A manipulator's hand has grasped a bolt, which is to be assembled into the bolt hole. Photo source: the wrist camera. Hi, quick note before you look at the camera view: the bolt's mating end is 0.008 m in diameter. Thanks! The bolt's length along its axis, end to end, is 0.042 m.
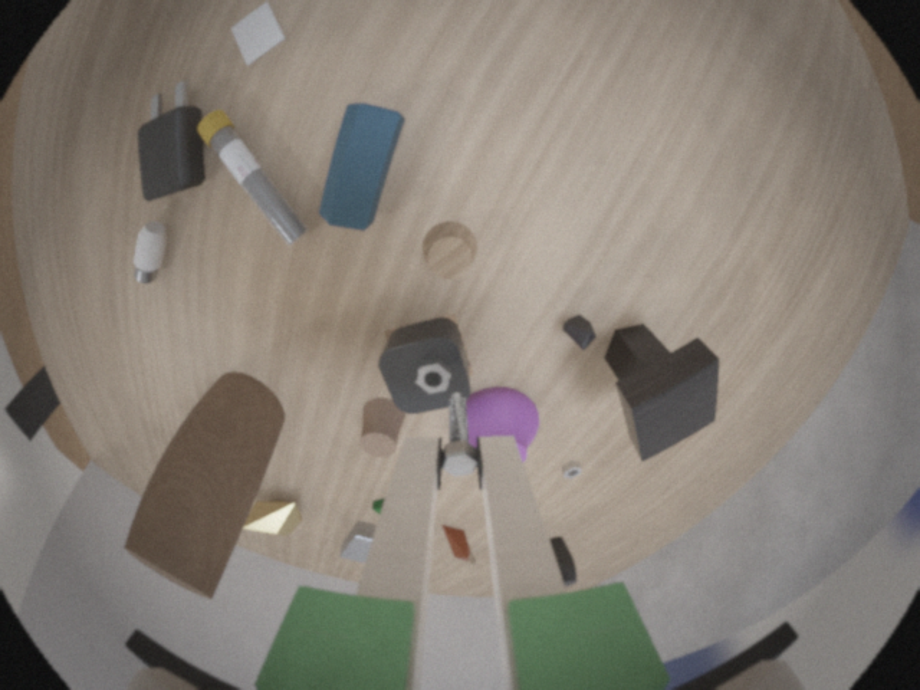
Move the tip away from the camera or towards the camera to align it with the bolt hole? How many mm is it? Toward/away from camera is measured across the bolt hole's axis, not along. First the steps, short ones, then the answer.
Tip at [457, 399], bolt hole at [433, 379]
Gap along the axis ≈ 12.9 mm
Pushed straight in, it lands at [457, 384]
Its miss has a component of 3.6 px away from the camera
Scale that way ≈ 1.7 px/mm
Offset = 3.6 / 1.7 = 2.1 mm
Answer: 2.1 mm towards

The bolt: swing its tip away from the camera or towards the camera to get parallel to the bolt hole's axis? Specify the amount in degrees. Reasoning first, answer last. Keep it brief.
If it were straight, the bolt would be seen about 35° from end-on
It's seen about 36° from end-on
Its back end leans 36 - 35 = 1° away from the camera, so its tip points towards the camera
Answer: 1° away

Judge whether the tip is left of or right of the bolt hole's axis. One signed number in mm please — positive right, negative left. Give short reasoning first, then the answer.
Tip at [457, 399], bolt hole at [433, 379]
Gap along the axis ≈ 12.9 mm
Pushed straight in, it lands at [457, 384]
Its miss has a component of 24.3 px right
Scale that way ≈ 2.01 px/mm
Offset = 24.3 / 2.01 = 12.1 mm
Answer: 12.1
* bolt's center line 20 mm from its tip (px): [458, 427]
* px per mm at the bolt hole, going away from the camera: 1.7
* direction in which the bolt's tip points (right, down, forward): [-0.03, -0.44, 0.90]
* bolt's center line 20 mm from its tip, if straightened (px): [457, 427]
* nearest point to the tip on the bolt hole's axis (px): [431, 394]
